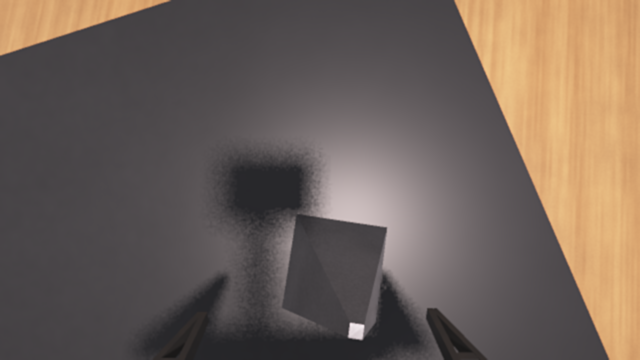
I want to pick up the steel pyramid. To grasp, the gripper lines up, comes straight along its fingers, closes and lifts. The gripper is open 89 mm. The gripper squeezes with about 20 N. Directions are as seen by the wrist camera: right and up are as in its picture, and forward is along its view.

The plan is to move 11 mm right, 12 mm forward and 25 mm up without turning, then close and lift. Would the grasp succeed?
No
